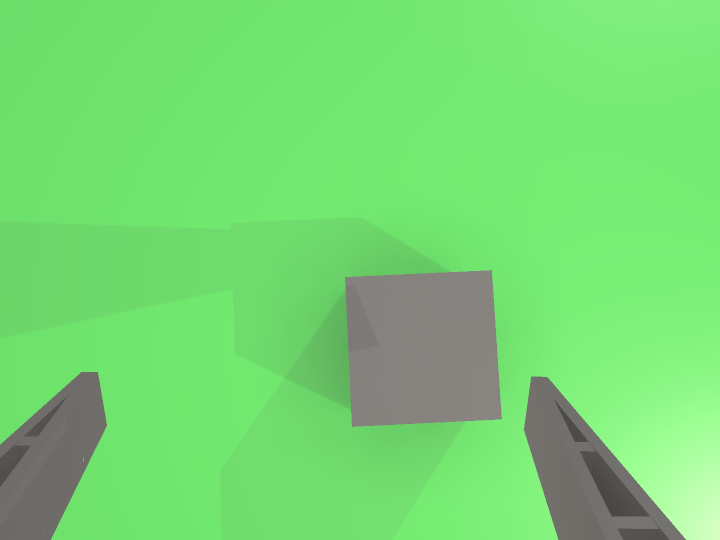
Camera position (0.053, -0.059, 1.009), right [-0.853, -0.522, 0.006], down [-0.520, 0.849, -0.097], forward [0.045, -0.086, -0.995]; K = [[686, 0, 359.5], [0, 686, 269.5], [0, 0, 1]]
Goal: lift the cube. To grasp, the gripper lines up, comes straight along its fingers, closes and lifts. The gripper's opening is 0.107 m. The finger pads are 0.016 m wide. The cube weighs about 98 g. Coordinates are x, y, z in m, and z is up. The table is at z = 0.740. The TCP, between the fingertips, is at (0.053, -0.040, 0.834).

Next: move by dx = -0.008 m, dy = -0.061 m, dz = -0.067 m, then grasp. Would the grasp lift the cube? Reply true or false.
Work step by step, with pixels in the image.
Open fingertips: (286, 245) and (586, 248)
Their height above the table: 0.027 m
Way in: clear.
The fingers overlap it by 0.029 m from their tips.
Width at the pads: 0.047 m
Once gripped, the pads press on it head-on.
Weight: about 98 g
Center of mass: (416, 346)
The pads can hold that.
Answer: true
